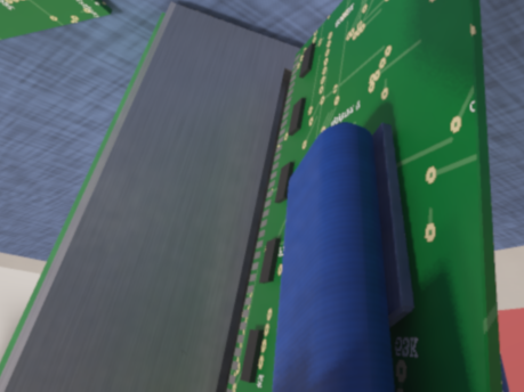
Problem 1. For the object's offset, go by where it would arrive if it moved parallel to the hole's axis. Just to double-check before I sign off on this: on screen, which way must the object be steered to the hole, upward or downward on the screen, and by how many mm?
Upward, 2 mm

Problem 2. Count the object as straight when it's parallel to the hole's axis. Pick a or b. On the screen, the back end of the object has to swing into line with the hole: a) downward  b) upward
b

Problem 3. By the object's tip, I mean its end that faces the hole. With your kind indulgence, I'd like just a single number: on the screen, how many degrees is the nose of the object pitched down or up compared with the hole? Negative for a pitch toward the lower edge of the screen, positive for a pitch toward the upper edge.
+6°
